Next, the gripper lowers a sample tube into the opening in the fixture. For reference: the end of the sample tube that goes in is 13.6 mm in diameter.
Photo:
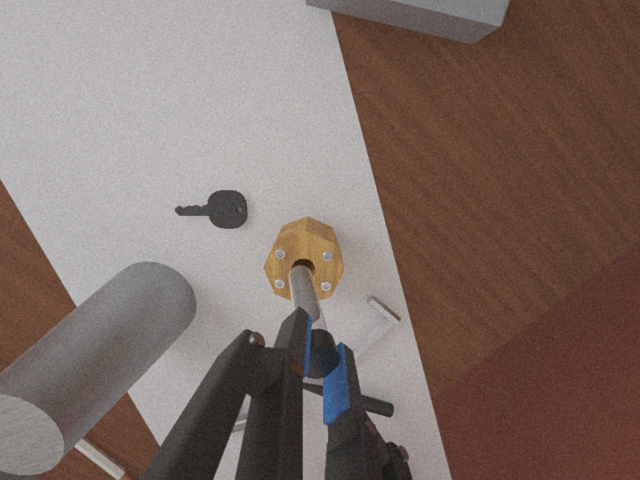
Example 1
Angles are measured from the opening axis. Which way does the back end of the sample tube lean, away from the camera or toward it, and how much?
Away from the camera, 3 degrees.
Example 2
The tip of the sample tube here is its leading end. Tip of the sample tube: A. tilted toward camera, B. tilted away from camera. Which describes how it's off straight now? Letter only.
A
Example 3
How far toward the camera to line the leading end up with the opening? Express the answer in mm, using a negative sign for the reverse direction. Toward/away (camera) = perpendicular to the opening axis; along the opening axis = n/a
-0.7
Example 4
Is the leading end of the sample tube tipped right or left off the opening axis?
left
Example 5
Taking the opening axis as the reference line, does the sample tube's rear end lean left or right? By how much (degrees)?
11° right
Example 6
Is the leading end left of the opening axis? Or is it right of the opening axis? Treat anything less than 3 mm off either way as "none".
none
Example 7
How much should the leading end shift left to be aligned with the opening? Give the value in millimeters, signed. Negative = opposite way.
-1.5
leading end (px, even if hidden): [299, 275]
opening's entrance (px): [303, 269]
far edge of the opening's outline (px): [301, 280]
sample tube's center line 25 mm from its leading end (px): [304, 298]
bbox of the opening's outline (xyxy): [291, 258, 315, 280]
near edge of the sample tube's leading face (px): [301, 265]
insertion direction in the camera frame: [0.01, -0.30, 0.95]
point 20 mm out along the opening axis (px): [301, 283]
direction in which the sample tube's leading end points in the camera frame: [-0.16, -0.37, 0.91]
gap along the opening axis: 10.3 mm
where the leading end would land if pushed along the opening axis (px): [301, 268]
